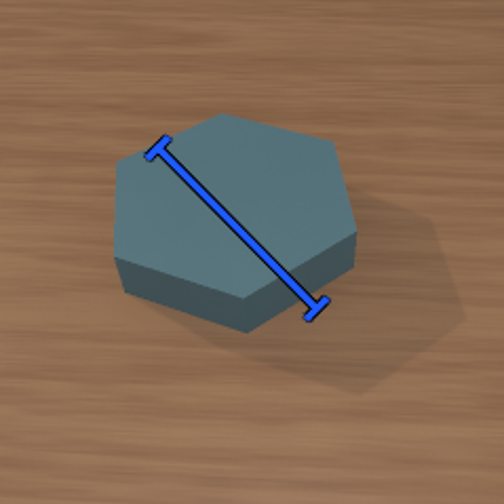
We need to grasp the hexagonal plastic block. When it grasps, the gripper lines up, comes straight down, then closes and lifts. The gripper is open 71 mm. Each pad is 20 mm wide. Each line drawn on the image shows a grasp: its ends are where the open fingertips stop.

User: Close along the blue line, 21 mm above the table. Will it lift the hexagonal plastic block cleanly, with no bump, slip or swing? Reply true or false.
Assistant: false
